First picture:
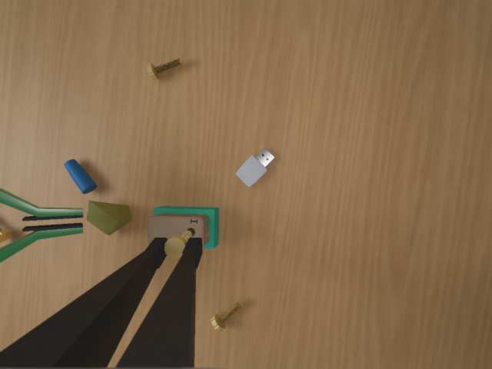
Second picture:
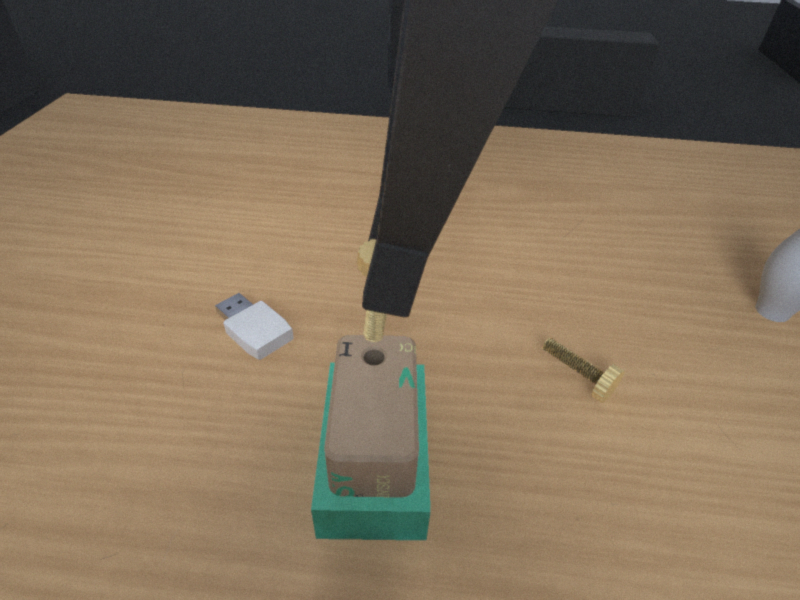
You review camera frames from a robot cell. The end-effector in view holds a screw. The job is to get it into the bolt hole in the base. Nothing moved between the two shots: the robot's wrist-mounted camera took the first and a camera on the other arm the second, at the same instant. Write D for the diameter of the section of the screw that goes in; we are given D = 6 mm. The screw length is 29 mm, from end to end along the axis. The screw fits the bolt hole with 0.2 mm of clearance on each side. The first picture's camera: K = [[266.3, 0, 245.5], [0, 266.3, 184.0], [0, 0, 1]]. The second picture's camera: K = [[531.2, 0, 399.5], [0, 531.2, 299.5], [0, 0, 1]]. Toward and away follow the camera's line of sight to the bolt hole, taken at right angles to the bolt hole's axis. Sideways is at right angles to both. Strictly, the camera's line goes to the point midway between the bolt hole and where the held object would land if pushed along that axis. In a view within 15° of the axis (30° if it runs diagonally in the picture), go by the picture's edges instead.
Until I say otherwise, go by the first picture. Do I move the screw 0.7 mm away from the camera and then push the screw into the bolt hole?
Not yet. Tilt the screw's back end 7 degrees up in the image, pivoting on its tip. Then make that move, and guide it straight in.
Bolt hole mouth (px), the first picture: [190, 232]
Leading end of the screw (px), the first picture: [188, 234]
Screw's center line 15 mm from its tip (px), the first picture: [181, 240]
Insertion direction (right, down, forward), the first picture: [0.12, -0.02, 0.99]
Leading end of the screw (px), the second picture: [373, 335]
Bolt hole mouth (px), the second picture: [374, 355]
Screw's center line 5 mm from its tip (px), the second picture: [375, 323]
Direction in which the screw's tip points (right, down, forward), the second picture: [-0.14, 0.77, 0.62]
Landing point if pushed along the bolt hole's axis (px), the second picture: [373, 354]
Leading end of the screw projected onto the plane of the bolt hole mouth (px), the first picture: [191, 232]
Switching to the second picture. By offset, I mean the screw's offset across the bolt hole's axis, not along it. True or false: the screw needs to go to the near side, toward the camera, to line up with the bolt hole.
True
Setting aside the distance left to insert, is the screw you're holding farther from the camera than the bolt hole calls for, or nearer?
Farther
